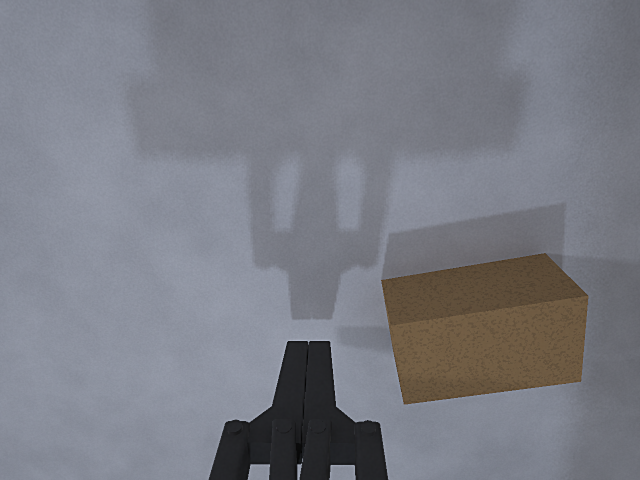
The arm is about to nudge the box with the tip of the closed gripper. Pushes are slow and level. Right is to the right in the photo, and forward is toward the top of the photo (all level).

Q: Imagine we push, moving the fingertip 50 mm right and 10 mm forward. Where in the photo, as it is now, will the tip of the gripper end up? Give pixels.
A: (435, 333)

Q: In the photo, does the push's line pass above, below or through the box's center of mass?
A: Through it

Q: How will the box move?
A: It slides along with almost no turn.

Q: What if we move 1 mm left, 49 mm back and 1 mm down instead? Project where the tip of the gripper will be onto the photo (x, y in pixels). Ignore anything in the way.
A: (308, 433)

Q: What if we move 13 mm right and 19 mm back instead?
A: (339, 386)
